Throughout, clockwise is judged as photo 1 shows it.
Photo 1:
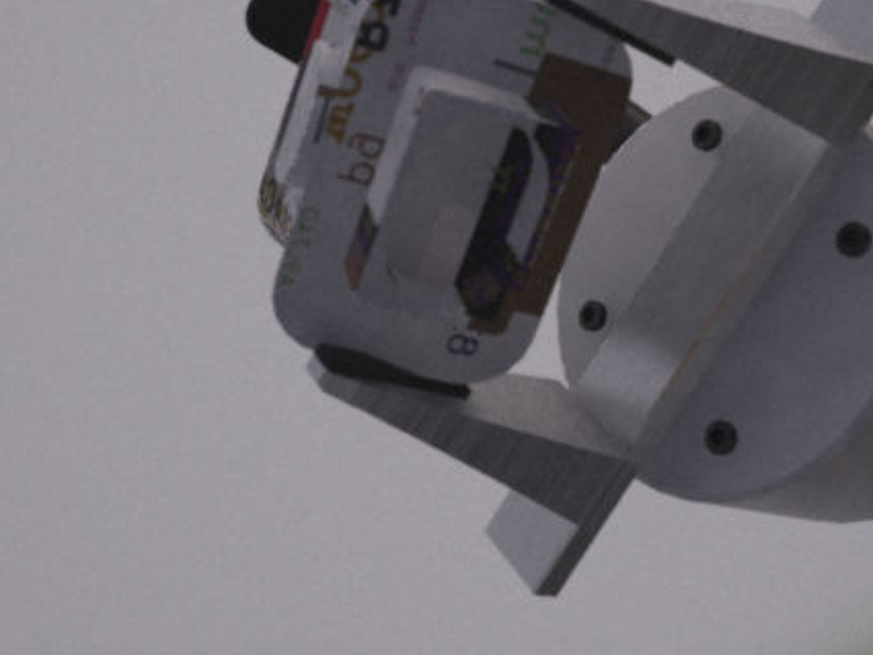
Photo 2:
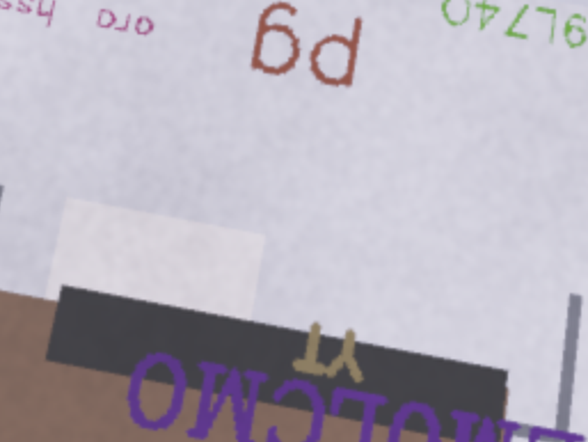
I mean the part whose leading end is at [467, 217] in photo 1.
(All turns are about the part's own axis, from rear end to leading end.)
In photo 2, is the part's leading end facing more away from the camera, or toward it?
away
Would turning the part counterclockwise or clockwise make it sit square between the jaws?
clockwise
